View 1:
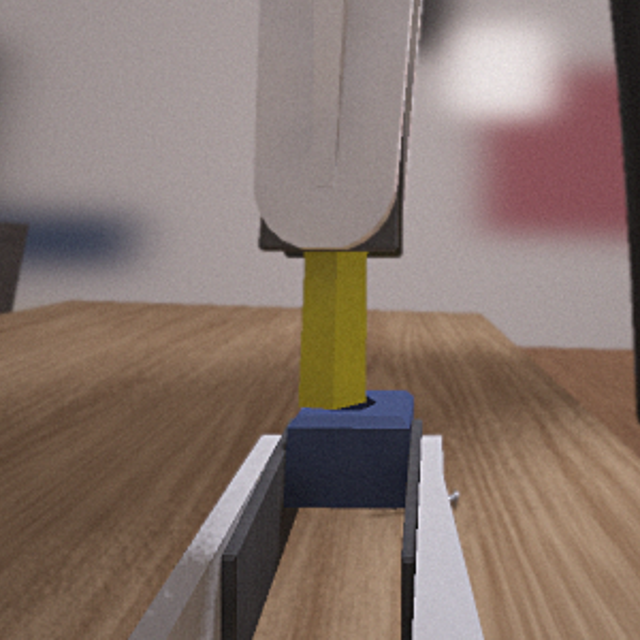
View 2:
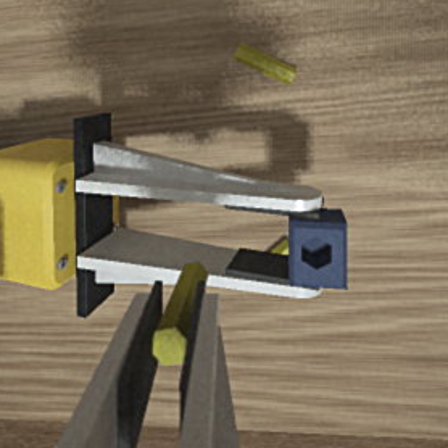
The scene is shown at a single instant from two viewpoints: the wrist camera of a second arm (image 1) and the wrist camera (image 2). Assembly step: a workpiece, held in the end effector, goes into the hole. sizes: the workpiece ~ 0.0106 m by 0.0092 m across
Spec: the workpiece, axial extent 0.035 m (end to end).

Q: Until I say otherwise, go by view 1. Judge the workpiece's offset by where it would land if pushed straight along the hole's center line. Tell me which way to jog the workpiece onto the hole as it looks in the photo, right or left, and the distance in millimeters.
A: Right, 3.0 millimeters
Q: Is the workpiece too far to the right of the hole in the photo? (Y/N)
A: N
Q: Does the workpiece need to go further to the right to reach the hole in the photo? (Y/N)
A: Y
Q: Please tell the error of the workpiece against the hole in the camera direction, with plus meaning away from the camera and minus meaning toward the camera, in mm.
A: -42.4 mm
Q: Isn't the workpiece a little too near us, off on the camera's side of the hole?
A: Yes
